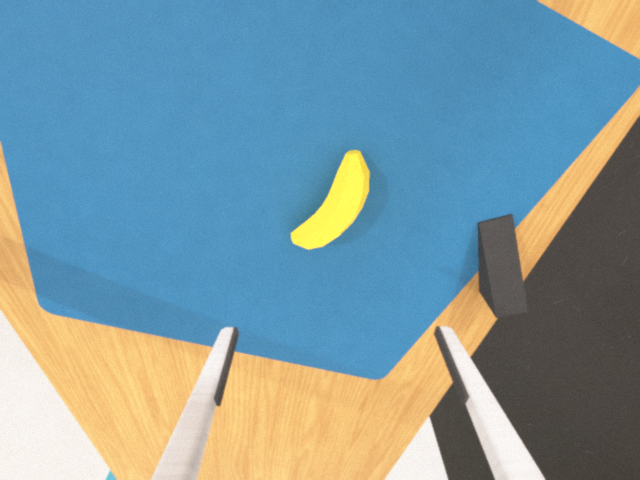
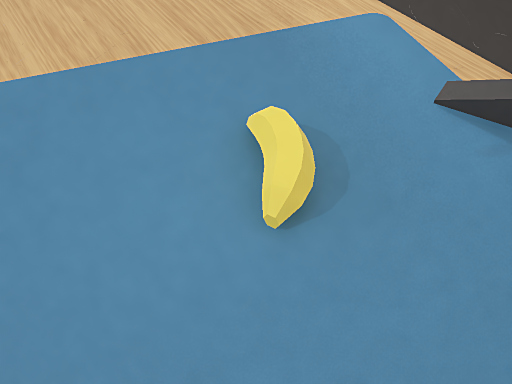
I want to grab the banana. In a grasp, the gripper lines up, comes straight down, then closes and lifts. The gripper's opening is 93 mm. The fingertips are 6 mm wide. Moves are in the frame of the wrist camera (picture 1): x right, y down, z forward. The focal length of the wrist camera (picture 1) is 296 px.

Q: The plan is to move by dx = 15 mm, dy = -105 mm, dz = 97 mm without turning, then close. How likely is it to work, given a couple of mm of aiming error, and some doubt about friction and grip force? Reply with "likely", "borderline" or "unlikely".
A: borderline
